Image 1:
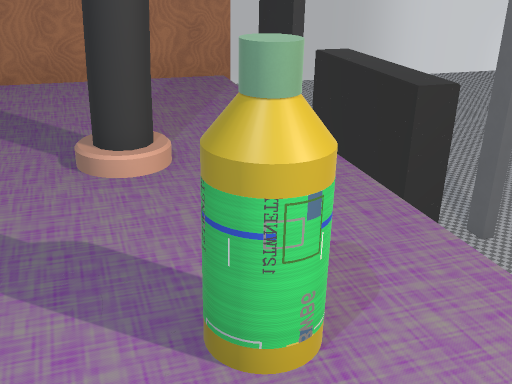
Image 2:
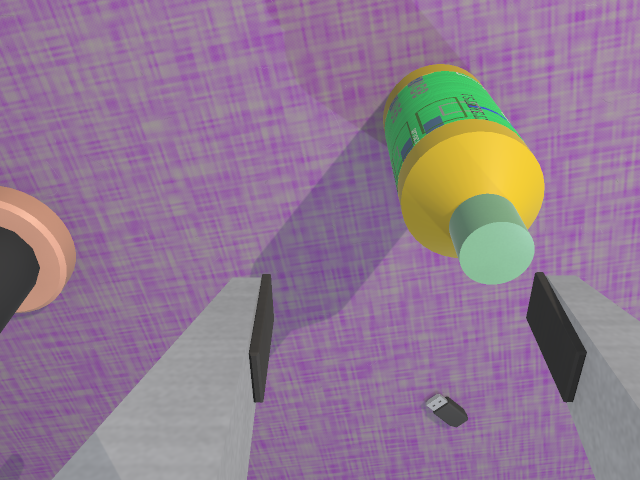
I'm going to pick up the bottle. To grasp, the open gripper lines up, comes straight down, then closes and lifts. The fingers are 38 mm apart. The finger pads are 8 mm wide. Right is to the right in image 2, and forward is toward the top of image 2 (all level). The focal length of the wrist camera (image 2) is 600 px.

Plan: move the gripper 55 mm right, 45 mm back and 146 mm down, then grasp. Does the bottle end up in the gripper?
No

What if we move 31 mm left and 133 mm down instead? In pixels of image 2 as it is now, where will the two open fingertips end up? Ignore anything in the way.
(214, 62) and (326, 61)

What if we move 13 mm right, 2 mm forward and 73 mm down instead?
(348, 118) and (500, 117)

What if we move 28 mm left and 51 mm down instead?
(166, 158) and (337, 156)
